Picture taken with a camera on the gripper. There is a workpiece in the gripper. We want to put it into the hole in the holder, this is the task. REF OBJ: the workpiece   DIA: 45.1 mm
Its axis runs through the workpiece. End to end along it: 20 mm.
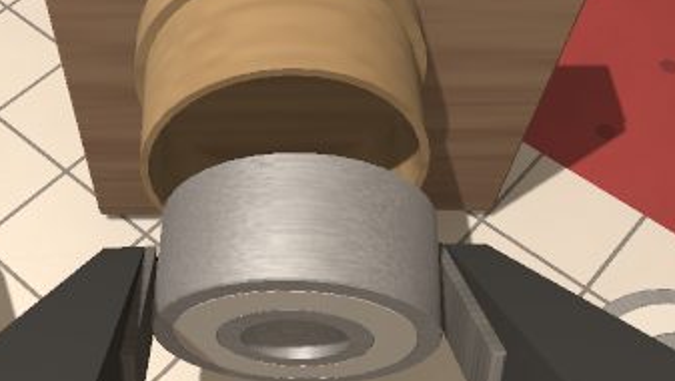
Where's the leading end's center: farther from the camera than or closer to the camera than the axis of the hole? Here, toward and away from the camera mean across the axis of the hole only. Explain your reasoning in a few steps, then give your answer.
Leading end at (298, 229), hole at (283, 174)
Gap along the axis ≈ 9.8 mm
Pushed straight in, it lands at (295, 182)
Its miss has a component of 9.1 px farther from the camera
Scale that way ≈ 3.62 px/mm
Offset = 9.1 / 3.62 = 2.5 mm
Answer: farther

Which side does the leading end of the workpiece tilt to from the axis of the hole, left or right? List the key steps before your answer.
Leading end at (298, 229)
10 mm back along its center line: (296, 283)
If it were straight, that would be at (300, 280)
The difference has a component of 4.8 px left
At about 6.23 px/mm, that's 4.8 / 6.23 = 0.8 mm
Its back end leans asin(0.8 / 10) = 5° that way, so its leading end points right
Answer: right

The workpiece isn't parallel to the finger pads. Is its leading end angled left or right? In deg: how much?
right, 4°

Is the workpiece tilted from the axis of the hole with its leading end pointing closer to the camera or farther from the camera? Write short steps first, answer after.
Leading end at (298, 229)
10 mm back along its center line: (296, 283)
If it were straight, that would be at (300, 280)
The difference has a component of 3.2 px farther from the camera
At about 3.17 px/mm, that's 3.2 / 3.17 = 1.0 mm
Its back end leans asin(1.0 / 10) = 6° that way, so its leading end points closer to the camera
Answer: closer

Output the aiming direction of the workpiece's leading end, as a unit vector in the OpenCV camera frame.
[0.06, -0.92, 0.40]
